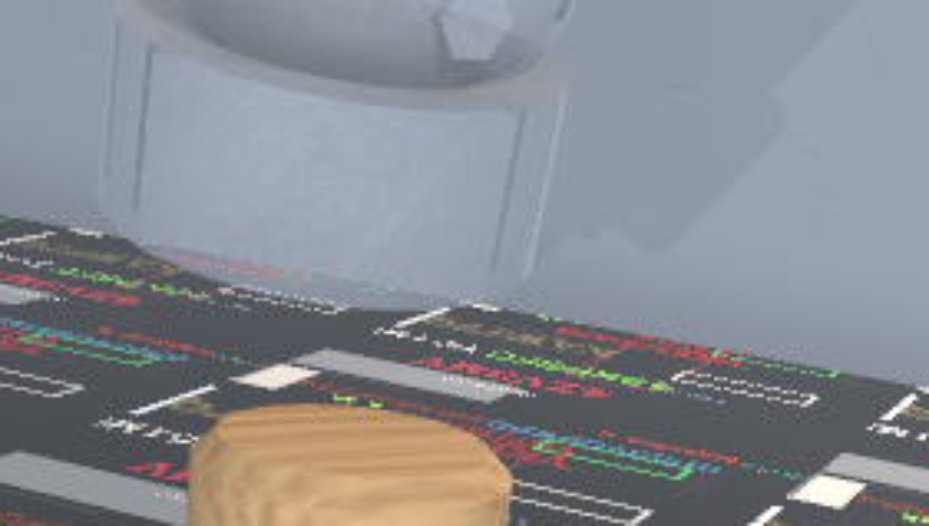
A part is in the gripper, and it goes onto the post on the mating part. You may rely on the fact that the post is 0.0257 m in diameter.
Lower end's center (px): [317, 227]
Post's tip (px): [354, 439]
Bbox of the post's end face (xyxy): [217, 404, 489, 478]
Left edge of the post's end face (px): [217, 426]
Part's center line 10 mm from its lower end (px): [336, 94]
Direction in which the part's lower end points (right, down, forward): [-0.17, 0.82, 0.55]
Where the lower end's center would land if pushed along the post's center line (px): [301, 436]
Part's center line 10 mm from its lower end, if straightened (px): [328, 88]
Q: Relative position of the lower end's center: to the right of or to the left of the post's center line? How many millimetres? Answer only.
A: Left, 4.2 mm
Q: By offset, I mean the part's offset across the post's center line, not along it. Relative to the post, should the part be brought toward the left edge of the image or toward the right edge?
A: It should be brought toward the right edge.
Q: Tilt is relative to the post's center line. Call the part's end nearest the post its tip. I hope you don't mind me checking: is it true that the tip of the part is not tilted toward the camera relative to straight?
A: Yes
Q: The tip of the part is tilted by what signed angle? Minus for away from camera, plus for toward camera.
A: -9°
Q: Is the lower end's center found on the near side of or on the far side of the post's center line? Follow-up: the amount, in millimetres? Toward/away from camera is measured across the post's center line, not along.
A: Near side, 0.5 mm
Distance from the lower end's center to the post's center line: 4.2 mm
